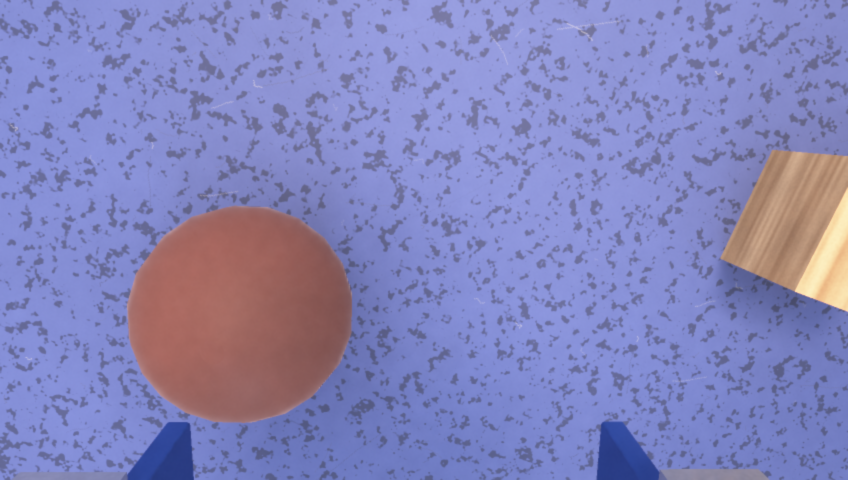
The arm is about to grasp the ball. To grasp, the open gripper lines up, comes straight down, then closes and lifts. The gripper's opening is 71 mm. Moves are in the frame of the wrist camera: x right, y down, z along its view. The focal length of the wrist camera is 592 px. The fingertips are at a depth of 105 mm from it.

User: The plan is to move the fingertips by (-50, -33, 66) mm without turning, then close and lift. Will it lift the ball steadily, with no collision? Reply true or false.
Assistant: true
